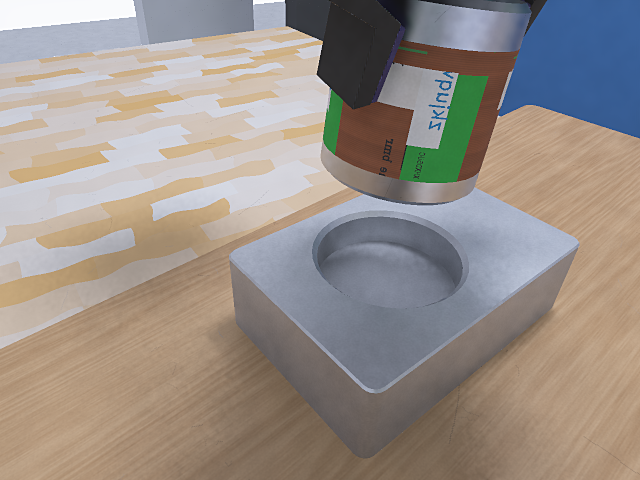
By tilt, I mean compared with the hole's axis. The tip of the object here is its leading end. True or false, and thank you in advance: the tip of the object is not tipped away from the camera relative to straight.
True
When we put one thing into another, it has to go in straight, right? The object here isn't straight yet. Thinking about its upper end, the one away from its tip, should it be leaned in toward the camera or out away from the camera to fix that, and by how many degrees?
In toward the camera, 6 degrees.
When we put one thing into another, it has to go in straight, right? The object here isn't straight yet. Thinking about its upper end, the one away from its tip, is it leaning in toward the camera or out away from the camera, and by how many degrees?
Out away from the camera, 6 degrees.
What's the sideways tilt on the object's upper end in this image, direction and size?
Right, 5°
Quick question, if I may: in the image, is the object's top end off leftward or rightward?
It is off 5° rightward.
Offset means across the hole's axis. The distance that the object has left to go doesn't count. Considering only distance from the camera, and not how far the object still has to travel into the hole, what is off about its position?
It is too far from the camera
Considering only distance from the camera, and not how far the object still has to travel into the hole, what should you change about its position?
Move it closer to the camera
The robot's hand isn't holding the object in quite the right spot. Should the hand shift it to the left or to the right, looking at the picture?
It should shift it to the right.
